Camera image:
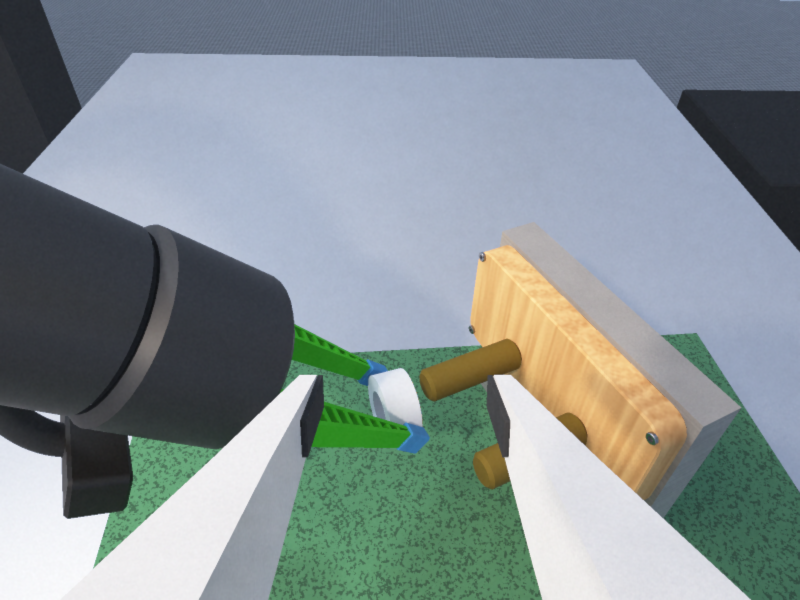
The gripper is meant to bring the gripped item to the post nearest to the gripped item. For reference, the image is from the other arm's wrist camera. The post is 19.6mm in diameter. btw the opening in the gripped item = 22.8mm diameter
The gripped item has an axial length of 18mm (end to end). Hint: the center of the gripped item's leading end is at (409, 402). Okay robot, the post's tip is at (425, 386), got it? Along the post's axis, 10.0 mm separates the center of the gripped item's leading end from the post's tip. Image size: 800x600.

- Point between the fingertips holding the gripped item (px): (399, 407)
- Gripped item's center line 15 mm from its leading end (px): (384, 409)
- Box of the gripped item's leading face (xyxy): [396, 368, 422, 437]
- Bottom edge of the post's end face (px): (430, 399)
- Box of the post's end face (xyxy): [419, 373, 431, 399]
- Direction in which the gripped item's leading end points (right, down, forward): [0.93, -0.21, 0.30]
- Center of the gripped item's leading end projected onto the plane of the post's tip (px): (424, 396)
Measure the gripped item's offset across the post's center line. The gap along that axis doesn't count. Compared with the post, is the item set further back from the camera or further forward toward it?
Further back
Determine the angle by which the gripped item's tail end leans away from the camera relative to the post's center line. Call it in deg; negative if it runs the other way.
1
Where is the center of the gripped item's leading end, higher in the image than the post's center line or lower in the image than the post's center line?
Lower
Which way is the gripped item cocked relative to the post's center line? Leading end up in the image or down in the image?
Down
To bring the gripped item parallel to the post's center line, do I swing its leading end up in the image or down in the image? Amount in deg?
Up, 5 degrees
